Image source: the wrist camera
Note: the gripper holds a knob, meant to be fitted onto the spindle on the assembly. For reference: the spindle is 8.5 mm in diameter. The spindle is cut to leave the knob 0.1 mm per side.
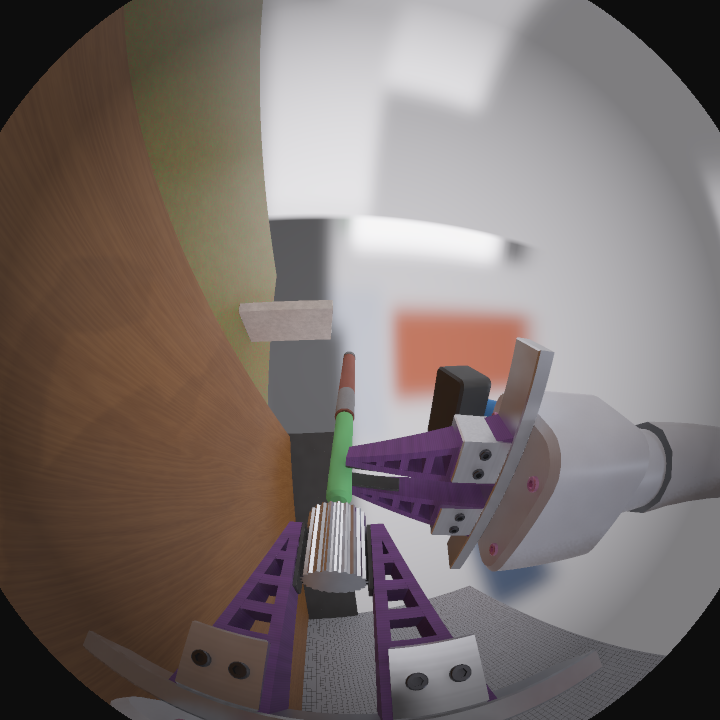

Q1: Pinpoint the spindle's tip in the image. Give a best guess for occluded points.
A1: (338, 501)

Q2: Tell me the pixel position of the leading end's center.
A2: (337, 517)

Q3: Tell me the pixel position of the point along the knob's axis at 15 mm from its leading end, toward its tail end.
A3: (335, 560)

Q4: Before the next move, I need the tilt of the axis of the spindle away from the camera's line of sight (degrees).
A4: 47°

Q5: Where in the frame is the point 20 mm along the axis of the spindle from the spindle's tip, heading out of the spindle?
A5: (335, 552)

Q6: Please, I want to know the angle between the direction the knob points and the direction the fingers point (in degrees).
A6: 0°

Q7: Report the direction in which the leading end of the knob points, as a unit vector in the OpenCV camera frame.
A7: [-0.02, -0.36, 0.93]

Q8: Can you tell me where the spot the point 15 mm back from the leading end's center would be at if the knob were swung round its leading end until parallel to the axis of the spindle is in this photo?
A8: (334, 558)

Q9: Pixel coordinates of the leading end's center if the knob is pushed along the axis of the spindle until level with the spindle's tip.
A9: (338, 501)

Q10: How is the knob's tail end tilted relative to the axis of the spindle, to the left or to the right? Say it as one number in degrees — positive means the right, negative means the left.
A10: 0

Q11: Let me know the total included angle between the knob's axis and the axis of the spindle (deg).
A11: 4°
